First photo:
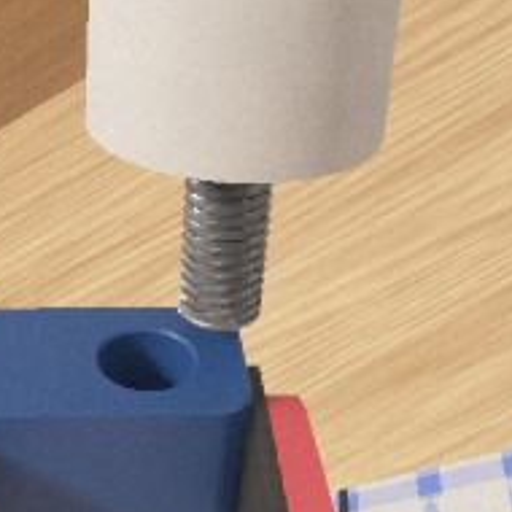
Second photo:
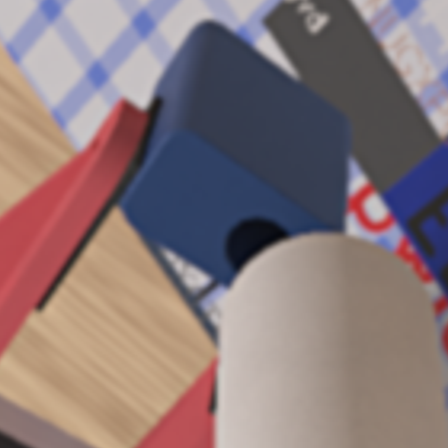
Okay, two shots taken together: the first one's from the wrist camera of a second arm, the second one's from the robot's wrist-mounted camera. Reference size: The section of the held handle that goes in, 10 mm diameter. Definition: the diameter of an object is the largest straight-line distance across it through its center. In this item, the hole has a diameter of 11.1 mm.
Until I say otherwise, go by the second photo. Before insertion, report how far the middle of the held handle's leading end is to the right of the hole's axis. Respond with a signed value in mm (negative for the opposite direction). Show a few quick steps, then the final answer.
Leading end at (326, 262), hole at (260, 250)
Gap along the axis ≈ 2.2 mm
Pushed straight in, it lands at (326, 255)
Its miss has a component of 66.6 px right
Scale that way ≈ 6.23 px/mm
Offset = 66.6 / 6.23 = 10.7 mm
Final answer: 10.7
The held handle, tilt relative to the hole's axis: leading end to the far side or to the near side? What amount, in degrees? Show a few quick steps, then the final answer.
Leading end at (326, 262)
30 mm back along its center line: (329, 358)
If it were straight, that would be at (318, 374)
The difference has a component of 15.9 px to the near side
At about 5.82 px/mm, that's 15.9 / 5.82 = 2.7 mm
Its tail end leans asin(2.7 / 30) = 5° that way, so its leading end points to the far side
Final answer: far side, 5 deg
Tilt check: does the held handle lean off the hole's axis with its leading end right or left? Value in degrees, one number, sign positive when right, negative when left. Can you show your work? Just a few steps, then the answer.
Leading end at (326, 262)
30 mm back along its center line: (329, 358)
If it were straight, that would be at (318, 374)
The difference has a component of 9.5 px right
At about 6.94 px/mm, that's 9.5 / 6.94 = 1.4 mm
Its tail end leans asin(1.4 / 30) = 3° that way, so its leading end points left
Final answer: -3
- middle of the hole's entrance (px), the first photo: (147, 358)
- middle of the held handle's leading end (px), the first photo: (219, 311)
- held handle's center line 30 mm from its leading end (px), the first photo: (238, 64)
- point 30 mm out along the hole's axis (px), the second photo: (245, 360)
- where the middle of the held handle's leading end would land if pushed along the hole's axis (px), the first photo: (217, 326)
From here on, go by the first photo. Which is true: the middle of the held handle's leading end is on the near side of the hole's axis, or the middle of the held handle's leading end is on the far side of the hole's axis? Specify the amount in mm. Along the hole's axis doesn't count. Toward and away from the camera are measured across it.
far side, 7.1 mm
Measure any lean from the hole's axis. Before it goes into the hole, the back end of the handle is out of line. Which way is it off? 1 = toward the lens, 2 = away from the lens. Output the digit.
2
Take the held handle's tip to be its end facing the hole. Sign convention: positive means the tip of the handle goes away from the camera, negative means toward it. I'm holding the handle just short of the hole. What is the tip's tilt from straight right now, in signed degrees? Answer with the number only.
-6
